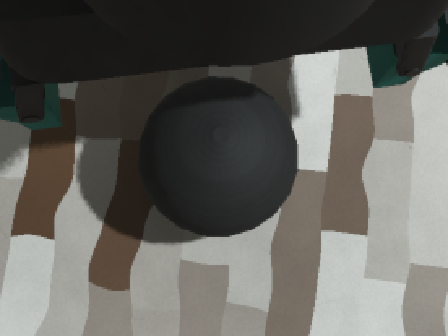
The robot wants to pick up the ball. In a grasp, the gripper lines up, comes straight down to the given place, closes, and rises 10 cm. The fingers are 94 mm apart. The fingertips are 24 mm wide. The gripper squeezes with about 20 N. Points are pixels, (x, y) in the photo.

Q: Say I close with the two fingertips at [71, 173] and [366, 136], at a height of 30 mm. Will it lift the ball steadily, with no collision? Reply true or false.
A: true
